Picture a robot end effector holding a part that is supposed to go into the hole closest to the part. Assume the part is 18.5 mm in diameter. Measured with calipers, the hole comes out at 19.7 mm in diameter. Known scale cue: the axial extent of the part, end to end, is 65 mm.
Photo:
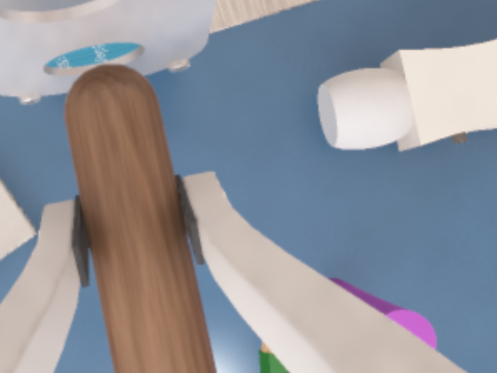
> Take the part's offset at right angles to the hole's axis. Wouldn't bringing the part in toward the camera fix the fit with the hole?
Yes
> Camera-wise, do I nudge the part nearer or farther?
nearer
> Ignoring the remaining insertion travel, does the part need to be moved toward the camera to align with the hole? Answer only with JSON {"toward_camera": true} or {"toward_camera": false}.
{"toward_camera": true}
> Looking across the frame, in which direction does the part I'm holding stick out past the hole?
To the right.
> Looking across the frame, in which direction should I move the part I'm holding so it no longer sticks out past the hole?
To the left.
